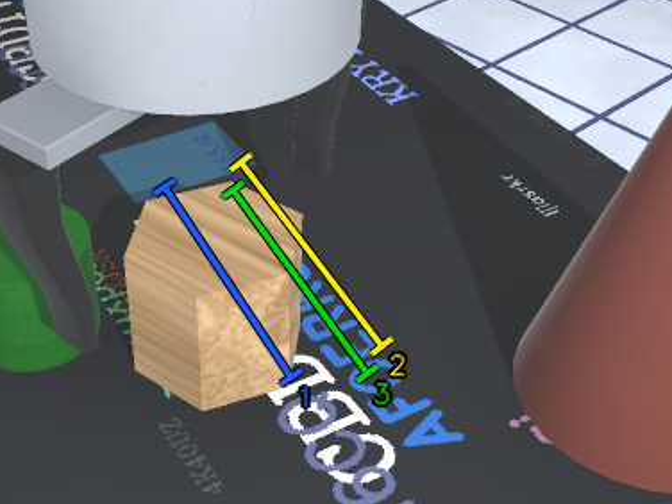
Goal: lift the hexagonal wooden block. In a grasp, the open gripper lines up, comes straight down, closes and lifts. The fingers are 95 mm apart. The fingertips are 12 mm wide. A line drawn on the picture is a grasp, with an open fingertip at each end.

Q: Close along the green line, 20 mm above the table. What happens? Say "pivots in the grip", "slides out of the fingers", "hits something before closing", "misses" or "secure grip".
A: slides out of the fingers
